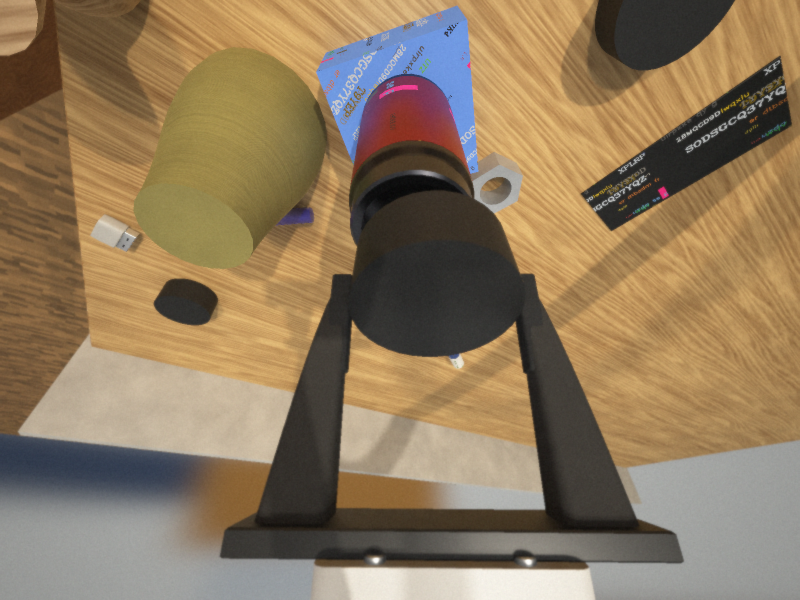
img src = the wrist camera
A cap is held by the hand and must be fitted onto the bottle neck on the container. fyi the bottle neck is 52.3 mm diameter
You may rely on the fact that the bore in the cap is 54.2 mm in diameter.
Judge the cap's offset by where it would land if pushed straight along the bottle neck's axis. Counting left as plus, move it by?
6.1 mm
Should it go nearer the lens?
Yes
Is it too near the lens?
No
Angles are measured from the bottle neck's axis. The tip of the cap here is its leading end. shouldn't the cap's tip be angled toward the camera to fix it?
yes
